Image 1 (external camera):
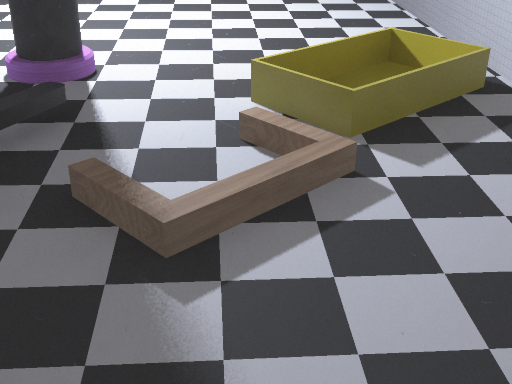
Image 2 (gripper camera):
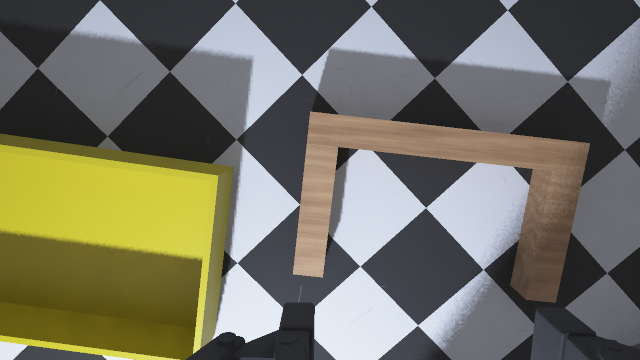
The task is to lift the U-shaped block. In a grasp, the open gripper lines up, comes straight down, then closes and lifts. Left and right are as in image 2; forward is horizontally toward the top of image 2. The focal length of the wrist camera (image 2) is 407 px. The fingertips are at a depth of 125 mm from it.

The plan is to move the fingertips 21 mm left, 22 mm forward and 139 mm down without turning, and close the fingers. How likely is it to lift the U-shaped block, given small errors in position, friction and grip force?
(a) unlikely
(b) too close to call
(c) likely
c

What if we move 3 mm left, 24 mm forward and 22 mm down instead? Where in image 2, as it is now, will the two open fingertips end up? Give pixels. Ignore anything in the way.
(305, 234) and (496, 237)

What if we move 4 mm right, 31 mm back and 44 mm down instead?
(327, 344) and (483, 348)
